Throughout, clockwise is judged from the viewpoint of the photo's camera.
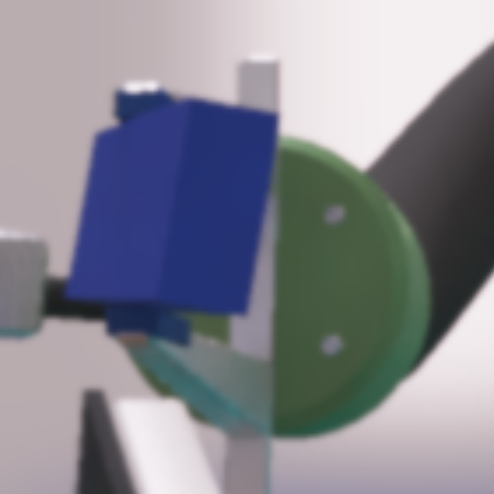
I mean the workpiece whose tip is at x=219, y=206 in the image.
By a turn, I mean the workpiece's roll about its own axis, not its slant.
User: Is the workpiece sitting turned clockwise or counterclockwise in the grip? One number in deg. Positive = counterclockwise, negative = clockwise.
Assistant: -7.1

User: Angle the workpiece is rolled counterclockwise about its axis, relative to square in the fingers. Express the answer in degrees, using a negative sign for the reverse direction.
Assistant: -7.1
